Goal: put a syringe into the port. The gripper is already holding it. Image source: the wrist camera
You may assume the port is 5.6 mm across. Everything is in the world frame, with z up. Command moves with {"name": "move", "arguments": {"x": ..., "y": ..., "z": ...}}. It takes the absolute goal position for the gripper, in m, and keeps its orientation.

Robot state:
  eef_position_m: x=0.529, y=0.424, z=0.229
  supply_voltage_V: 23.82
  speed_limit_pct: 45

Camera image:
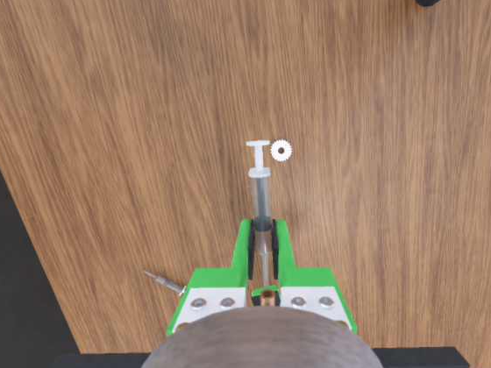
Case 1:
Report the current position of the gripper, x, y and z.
x=0.529, y=0.424, z=0.229
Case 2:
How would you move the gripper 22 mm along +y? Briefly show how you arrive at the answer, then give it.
Now at x=0.529, y=0.424, z=0.229
Move by x=0.000, y=0.022, z=0.000
x: 0.529 + 0.000 = 0.529
y: 0.424 + 0.022 = 0.446
z: 0.229 + 0.000 = 0.229
Final answer: {"name": "move", "arguments": {"x": 0.529, "y": 0.446, "z": 0.229}}
